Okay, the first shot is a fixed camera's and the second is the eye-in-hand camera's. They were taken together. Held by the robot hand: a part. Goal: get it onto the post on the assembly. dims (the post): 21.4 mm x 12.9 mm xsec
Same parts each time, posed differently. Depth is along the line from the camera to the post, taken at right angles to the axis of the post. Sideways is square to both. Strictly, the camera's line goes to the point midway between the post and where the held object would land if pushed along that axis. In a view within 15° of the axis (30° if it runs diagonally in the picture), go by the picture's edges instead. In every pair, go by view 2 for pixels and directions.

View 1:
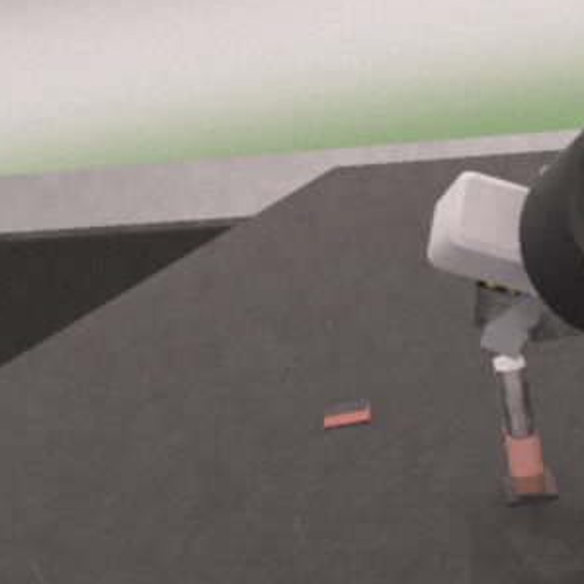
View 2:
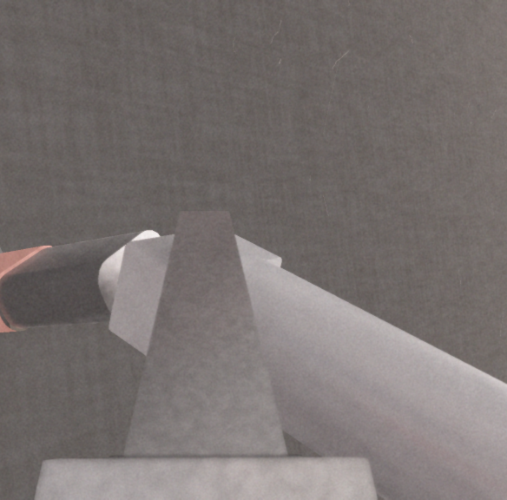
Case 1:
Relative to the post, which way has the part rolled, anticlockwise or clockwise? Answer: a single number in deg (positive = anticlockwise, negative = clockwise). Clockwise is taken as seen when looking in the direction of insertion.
-18.9
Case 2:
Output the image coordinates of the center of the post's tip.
(137, 274)
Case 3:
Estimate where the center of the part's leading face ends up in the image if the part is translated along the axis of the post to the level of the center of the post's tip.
(125, 281)
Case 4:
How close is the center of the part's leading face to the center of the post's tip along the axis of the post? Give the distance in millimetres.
10.7 mm

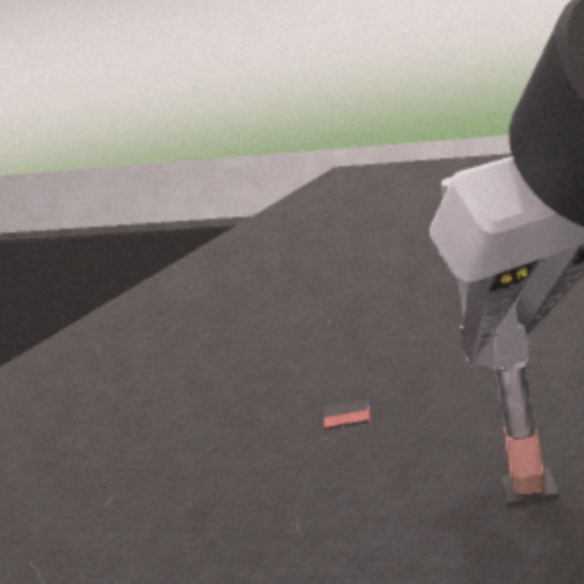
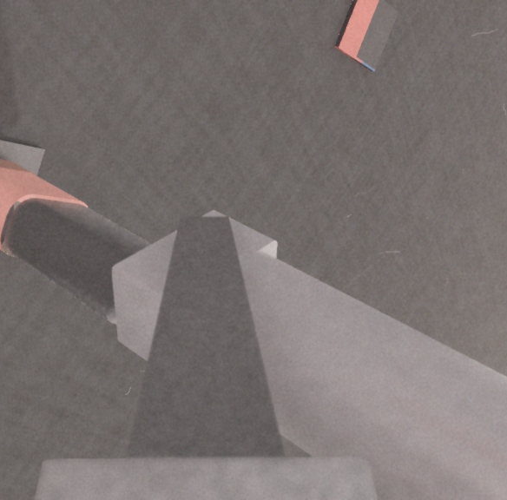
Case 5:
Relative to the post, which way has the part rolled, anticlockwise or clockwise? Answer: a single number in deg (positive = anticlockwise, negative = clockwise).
29.9
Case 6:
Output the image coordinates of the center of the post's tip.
(149, 291)
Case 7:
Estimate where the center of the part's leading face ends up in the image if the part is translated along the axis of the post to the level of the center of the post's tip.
(158, 269)
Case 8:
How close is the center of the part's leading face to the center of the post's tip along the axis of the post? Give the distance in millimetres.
2.2 mm
